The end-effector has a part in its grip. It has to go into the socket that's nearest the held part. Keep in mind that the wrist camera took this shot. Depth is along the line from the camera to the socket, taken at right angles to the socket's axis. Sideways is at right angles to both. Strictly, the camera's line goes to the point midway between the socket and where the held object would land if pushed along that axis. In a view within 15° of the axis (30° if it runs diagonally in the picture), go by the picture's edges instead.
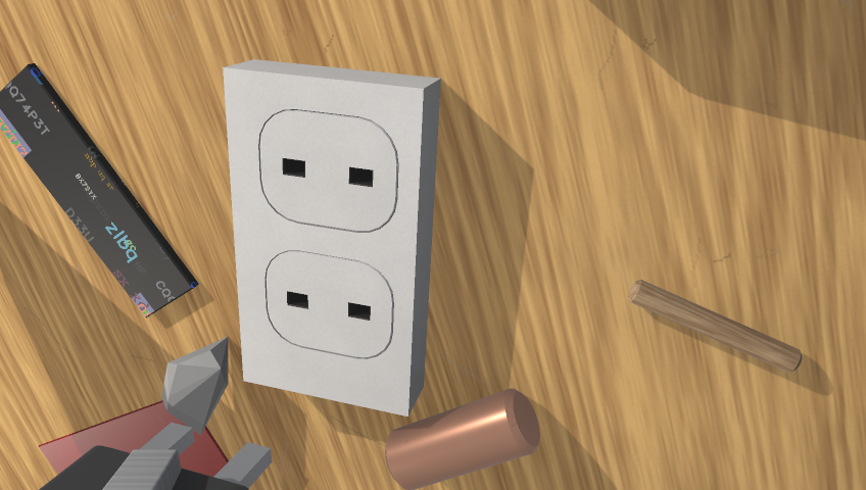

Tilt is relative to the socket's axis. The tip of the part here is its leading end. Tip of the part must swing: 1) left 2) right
1
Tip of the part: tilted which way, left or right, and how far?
4° to the right
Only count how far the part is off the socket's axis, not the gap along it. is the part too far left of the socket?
no
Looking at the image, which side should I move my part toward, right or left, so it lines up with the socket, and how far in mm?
Left, 2.7 mm
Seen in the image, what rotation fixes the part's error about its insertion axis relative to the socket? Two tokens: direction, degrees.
clockwise 3
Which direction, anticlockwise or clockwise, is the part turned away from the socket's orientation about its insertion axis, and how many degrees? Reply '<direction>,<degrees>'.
anticlockwise,3
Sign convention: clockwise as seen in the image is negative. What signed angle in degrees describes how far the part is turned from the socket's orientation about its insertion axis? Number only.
3
